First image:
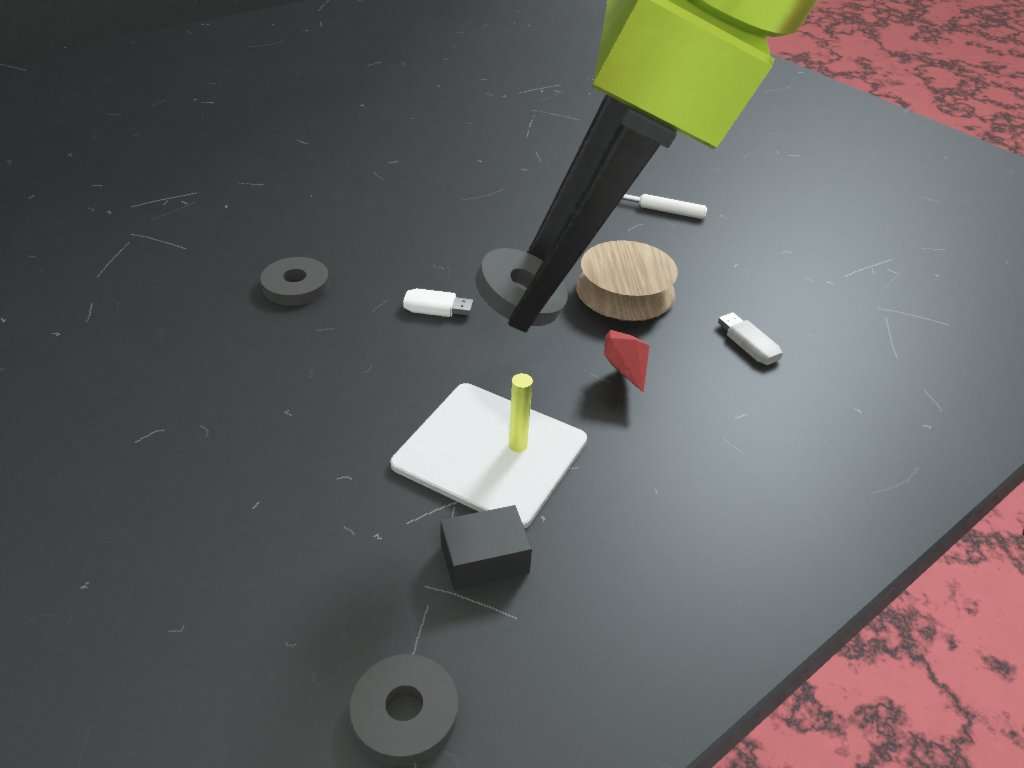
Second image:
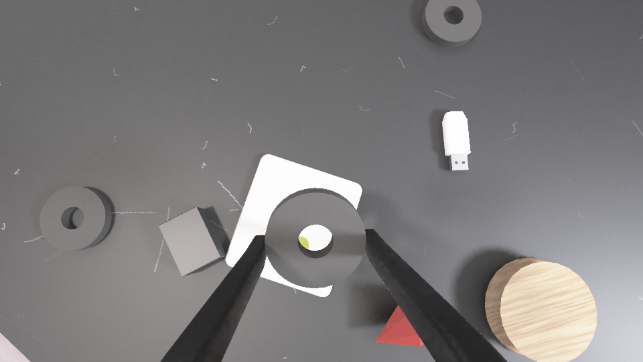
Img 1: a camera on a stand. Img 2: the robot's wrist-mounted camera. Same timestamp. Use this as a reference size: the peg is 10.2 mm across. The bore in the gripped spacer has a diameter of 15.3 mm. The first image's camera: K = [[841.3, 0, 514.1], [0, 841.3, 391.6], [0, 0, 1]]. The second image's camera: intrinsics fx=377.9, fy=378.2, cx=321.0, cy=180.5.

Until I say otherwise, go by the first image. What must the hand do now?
Tilt the gripped spacer's tail end 21° left, pivoting on its leading end. Move the gripped spacer 4.7 mm right and 8.6 mm to the near side. Then guide it straight on.
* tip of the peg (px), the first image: [522, 380]
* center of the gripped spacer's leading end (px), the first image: [518, 293]
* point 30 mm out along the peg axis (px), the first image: [525, 333]
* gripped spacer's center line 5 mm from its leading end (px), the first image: [522, 285]
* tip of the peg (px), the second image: [299, 245]
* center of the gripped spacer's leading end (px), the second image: [315, 234]
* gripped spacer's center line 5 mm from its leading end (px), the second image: [315, 238]
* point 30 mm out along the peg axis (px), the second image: [298, 246]
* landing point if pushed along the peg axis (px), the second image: [313, 235]
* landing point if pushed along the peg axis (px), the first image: [513, 368]
